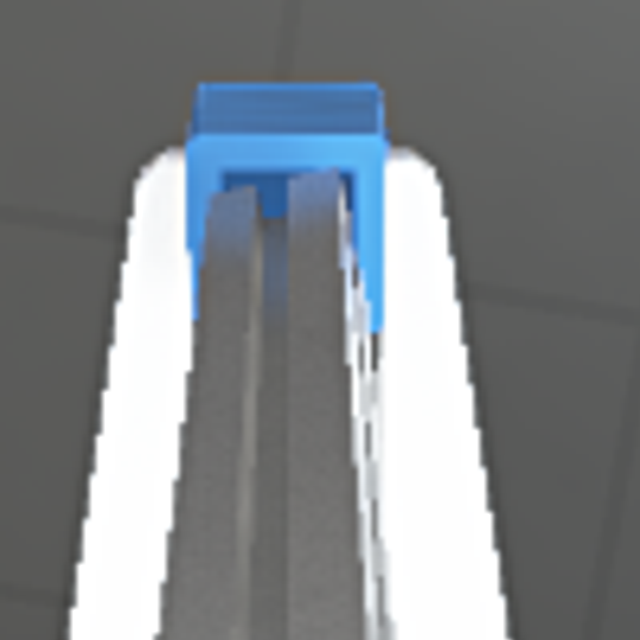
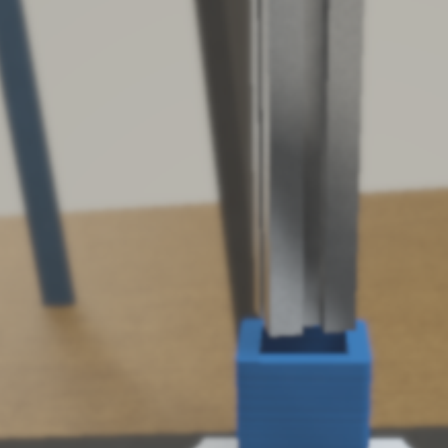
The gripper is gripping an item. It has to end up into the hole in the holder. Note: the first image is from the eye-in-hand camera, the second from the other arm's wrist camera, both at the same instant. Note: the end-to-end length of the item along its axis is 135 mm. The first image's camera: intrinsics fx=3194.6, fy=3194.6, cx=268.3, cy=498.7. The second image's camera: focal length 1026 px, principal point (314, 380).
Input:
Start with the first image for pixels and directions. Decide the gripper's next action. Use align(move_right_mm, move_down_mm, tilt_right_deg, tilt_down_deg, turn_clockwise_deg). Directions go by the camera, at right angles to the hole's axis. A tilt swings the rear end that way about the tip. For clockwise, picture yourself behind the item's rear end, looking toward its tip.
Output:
align(0.0, -0.1, 0, 0, 13)
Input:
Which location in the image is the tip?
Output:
(287, 243)
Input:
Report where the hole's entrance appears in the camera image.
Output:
(287, 234)
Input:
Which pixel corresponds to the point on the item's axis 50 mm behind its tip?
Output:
(285, 424)
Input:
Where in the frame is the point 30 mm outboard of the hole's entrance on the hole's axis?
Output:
(286, 331)
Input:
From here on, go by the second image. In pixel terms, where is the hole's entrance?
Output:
(303, 339)
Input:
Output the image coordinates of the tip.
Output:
(304, 319)
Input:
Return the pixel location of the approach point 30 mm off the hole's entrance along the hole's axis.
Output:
(305, 78)
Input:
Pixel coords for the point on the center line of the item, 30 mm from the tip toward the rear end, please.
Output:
(305, 53)
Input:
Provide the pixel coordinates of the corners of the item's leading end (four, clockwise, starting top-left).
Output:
(254, 309), (334, 304), (356, 330), (270, 336)
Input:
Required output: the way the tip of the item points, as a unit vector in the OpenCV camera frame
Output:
[-0.01, 0.93, 0.37]
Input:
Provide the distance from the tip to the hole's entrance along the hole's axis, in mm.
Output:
2.5 mm
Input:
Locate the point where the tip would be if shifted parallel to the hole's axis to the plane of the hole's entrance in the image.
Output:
(303, 340)
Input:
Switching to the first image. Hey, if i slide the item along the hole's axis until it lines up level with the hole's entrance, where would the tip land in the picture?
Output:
(287, 236)
